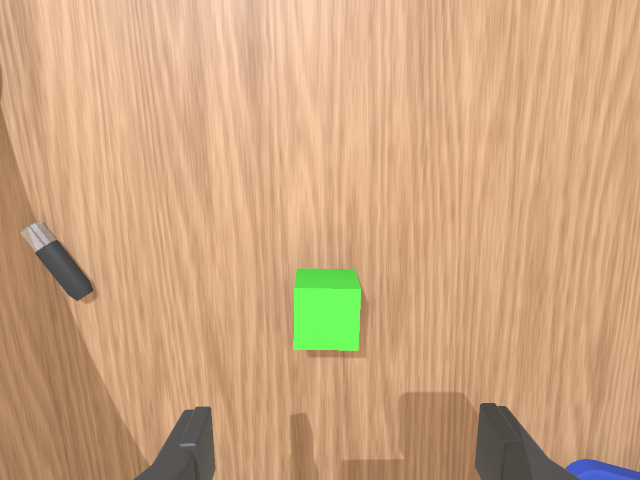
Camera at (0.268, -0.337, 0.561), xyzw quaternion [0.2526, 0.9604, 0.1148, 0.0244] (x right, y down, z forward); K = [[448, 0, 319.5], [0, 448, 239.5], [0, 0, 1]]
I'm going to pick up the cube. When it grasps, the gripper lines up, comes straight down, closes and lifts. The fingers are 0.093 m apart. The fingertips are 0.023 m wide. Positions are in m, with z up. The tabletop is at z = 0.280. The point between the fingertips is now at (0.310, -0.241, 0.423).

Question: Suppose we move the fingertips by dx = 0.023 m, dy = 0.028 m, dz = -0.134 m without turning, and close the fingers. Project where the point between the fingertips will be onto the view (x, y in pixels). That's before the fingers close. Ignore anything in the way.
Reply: (321, 350)

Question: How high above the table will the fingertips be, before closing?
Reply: 0.009 m

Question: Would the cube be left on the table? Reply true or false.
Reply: true
